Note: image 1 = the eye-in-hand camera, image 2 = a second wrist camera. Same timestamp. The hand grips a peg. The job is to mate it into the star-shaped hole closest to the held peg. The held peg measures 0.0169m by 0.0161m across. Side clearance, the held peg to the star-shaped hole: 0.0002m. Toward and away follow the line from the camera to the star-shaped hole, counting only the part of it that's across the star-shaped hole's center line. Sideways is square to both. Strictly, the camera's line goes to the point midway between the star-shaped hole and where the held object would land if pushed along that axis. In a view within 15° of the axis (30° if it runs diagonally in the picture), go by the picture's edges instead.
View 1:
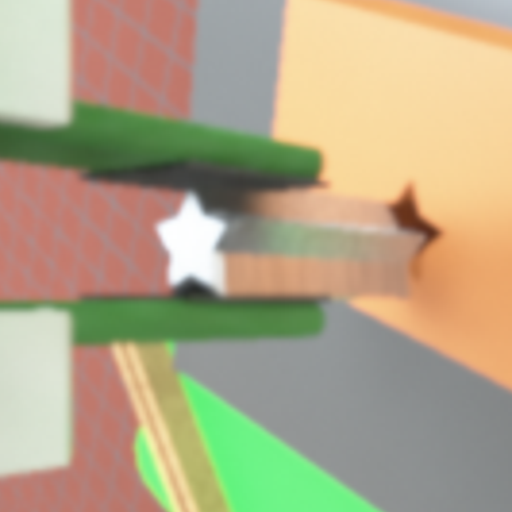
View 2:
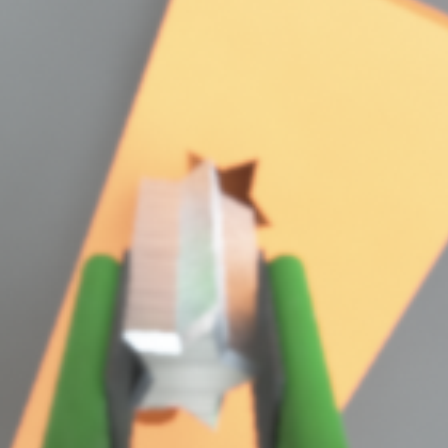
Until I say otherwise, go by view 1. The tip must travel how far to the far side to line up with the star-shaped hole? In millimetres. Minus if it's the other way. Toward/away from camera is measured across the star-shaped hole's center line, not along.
-1

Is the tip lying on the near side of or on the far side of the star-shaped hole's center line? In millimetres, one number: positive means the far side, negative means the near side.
1

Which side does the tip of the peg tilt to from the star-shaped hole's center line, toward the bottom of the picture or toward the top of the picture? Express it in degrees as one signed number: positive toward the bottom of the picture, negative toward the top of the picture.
10

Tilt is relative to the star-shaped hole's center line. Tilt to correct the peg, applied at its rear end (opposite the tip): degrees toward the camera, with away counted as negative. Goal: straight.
-8°

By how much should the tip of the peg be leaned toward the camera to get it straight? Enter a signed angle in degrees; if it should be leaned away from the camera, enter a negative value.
8°

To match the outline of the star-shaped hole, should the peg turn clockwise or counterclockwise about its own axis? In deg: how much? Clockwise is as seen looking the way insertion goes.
clockwise, 21°

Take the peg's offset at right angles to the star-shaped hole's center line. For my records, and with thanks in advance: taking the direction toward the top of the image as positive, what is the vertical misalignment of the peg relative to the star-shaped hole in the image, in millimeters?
-3 mm

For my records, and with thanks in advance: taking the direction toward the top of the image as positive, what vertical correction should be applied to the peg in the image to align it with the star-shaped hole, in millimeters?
+3 mm
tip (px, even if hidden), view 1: x=388, y=255
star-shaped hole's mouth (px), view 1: x=403, y=231
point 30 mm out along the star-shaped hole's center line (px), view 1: x=261, y=258
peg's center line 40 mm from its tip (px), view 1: x=199, y=243
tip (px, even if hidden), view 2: x=191, y=207
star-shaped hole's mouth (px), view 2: x=218, y=201
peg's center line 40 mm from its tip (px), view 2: x=190, y=370
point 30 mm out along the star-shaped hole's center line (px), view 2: x=178, y=281
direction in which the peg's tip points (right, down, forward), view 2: [0.00, -0.58, 0.82]
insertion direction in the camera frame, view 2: [0.18, -0.47, 0.86]
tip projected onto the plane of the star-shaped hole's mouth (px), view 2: x=196, y=199
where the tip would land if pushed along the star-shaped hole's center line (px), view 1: x=405, y=252
